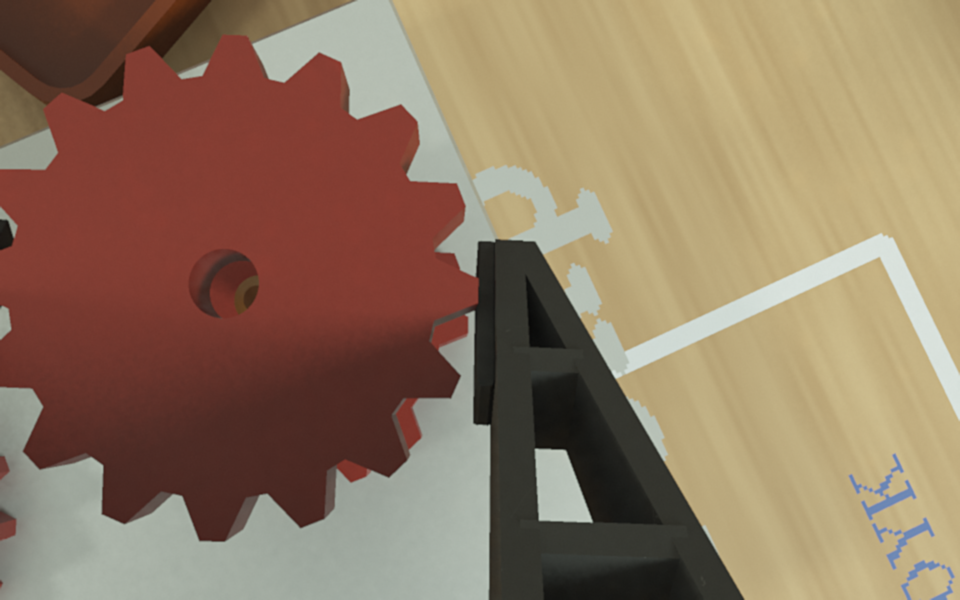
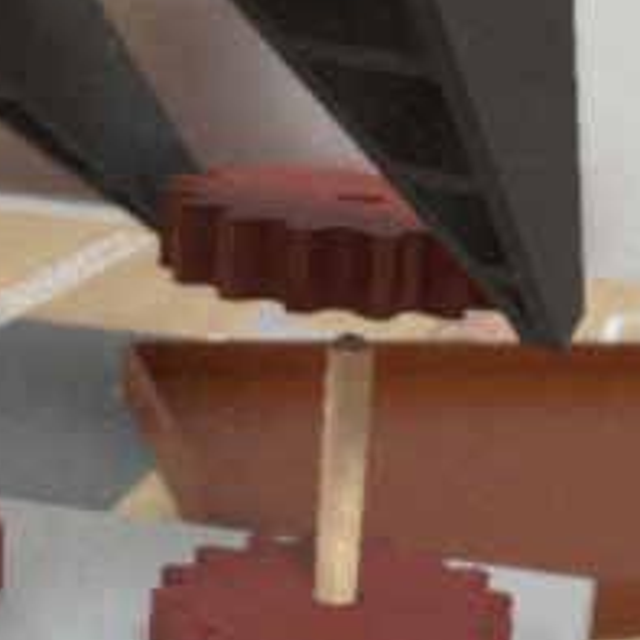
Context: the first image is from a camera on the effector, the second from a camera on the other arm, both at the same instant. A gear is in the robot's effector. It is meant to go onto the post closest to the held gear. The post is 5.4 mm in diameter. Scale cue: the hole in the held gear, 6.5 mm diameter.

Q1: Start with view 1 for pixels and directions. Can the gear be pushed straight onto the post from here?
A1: Yes. It's lined up and straight, so guide it straight on.
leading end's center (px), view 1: (242, 292)
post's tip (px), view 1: (257, 299)
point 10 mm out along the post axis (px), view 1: (240, 290)
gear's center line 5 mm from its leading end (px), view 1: (232, 288)
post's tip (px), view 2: (351, 336)
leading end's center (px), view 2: (354, 274)
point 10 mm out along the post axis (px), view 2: (357, 256)
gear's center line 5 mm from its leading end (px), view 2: (356, 234)
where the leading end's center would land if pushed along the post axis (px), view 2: (350, 336)
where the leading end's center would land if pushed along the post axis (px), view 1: (255, 299)
